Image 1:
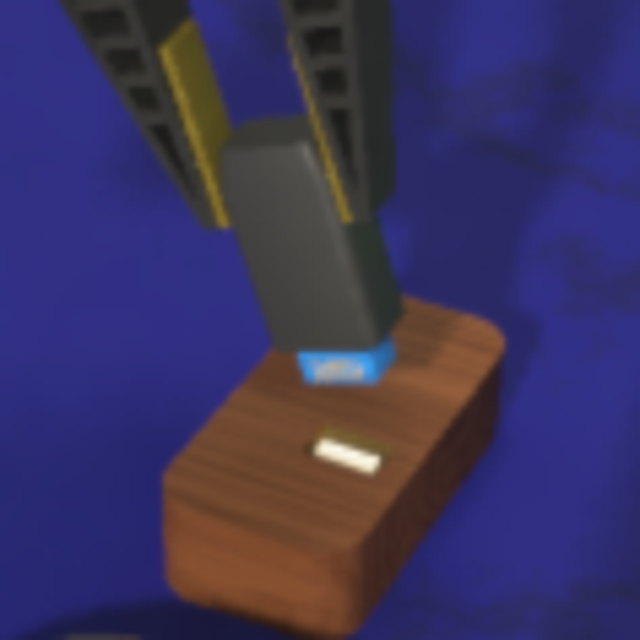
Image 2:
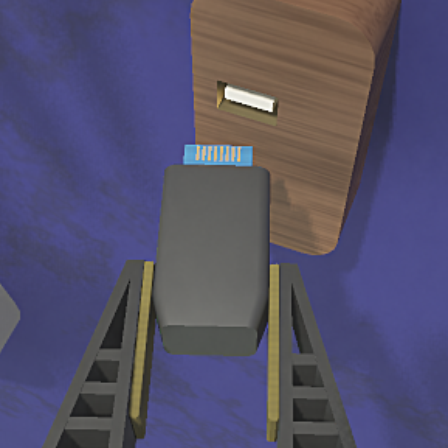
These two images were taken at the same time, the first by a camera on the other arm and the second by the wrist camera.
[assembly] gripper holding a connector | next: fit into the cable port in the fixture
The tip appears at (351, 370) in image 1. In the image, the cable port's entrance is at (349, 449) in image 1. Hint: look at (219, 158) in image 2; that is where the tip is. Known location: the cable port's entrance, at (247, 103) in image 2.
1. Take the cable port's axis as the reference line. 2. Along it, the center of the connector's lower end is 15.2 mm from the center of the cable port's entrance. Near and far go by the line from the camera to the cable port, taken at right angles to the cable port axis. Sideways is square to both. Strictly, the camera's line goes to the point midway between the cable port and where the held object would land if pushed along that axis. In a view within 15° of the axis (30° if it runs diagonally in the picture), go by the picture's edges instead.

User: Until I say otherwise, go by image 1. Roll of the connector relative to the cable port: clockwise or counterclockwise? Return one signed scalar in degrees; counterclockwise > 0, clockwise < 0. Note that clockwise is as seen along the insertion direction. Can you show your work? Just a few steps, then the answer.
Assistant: Across its tip, its midline runs from (316, 370) to (387, 369)
Matched to the cable port, that would run from (317, 370) to (387, 370)
So it's rolled about 1° counterclockwise
=> +1

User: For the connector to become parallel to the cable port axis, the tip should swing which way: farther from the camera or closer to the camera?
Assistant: farther

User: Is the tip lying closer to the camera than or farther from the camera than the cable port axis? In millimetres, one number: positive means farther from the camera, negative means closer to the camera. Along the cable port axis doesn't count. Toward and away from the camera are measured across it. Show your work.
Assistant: Image 1: tip at (351, 370), cable port at (349, 449)
Image 2: tip at (219, 158), cable port at (247, 103)
Let g be the gap along the axis, d the offset away from image 1's camera, and s the offset to the right in image 1
s ≈ -0.1 mm
In image 1 it looks 12.0 mm out along the axis: 0.79 g + 0.61 d = 12.0
In image 2 it looks 0.1 mm across the axis (right is positive): 0.67 d - 0.74 s = 0.1
Solving: g = 15.2 mm, d = 0.0 mm
=> 0.0
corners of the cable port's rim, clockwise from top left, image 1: (324, 424), (395, 447), (375, 474), (302, 450)
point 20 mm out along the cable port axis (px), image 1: (353, 344)
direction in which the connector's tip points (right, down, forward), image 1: [0.26, 0.74, 0.62]
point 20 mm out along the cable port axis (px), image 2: (209, 176)
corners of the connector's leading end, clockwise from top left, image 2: (184, 143), (253, 145), (252, 172), (187, 171)
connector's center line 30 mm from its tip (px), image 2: (212, 292)
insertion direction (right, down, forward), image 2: [0.34, -0.81, 0.48]
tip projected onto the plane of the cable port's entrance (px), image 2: (247, 103)
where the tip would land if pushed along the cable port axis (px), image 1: (349, 449)

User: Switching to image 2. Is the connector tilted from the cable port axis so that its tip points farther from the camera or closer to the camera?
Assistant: farther

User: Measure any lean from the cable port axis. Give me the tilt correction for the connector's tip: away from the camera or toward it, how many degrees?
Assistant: Toward the camera, 7°
